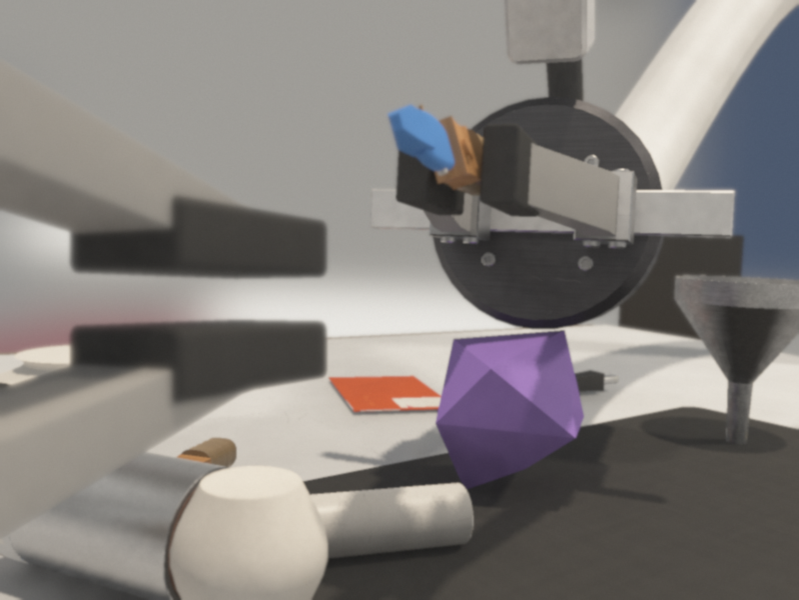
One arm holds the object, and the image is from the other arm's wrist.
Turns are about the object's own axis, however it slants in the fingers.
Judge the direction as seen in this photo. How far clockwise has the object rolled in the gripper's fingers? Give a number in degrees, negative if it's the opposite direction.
-19
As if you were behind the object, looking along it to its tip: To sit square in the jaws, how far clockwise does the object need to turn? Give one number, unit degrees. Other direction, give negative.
-19
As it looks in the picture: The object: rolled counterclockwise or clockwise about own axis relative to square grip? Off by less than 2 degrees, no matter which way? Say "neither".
counterclockwise
